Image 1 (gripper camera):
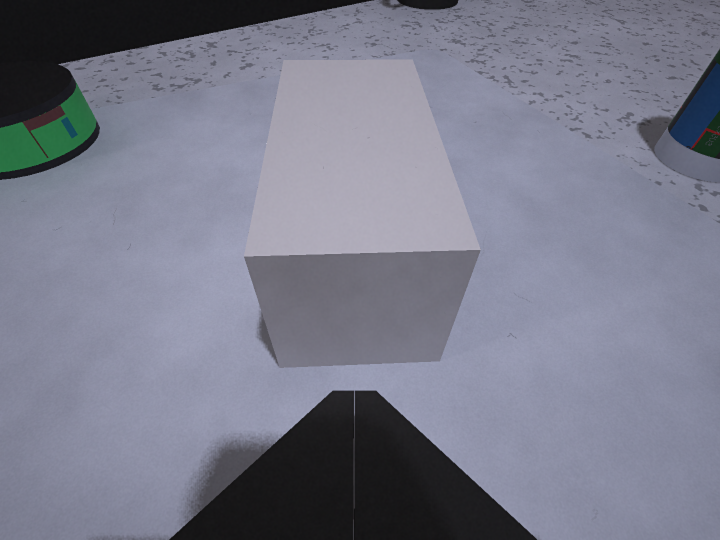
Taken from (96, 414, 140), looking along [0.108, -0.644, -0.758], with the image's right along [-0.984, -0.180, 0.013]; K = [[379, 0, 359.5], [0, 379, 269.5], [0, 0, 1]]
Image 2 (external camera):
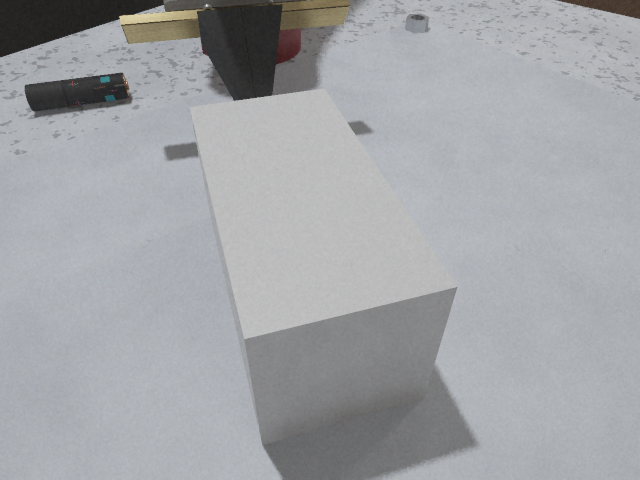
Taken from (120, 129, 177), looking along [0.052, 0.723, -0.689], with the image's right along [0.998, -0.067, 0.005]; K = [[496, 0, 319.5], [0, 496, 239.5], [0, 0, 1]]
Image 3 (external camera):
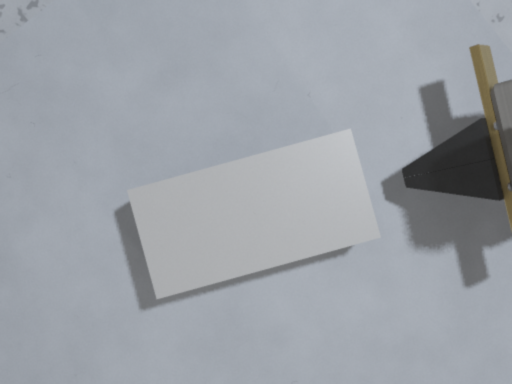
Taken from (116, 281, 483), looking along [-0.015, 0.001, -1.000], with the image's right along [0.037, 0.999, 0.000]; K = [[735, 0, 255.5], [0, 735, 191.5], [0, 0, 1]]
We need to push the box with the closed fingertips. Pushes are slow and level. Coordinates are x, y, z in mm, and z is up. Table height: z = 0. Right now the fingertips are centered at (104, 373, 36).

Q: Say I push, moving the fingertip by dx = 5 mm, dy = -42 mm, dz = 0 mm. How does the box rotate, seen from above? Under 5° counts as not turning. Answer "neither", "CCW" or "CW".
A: neither
